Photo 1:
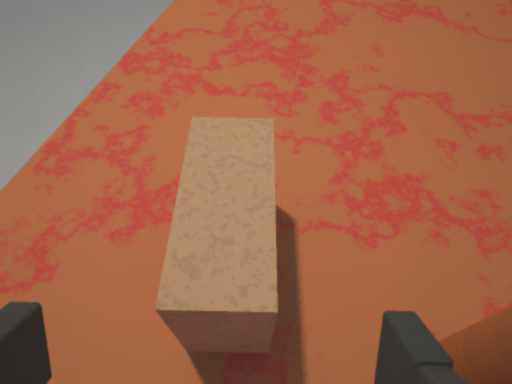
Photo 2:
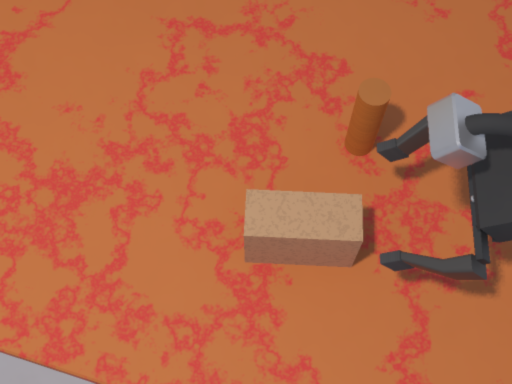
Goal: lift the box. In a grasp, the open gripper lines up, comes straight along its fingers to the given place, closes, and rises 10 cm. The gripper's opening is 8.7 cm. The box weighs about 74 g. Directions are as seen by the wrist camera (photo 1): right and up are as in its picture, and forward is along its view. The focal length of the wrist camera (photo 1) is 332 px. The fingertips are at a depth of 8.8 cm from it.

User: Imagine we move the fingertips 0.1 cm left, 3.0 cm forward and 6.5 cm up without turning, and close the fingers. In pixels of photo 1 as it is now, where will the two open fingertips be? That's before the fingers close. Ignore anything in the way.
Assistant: (96, 120) and (343, 126)

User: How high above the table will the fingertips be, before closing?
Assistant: 10.7 cm

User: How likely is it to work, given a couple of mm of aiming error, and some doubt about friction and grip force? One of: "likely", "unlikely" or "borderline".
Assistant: unlikely

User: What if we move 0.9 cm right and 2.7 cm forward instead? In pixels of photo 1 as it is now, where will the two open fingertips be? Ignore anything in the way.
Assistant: (123, 305) and (374, 311)

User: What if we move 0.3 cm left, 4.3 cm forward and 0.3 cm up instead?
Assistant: (107, 285) and (329, 290)

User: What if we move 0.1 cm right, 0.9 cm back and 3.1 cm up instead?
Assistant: (29, 226) and (398, 235)
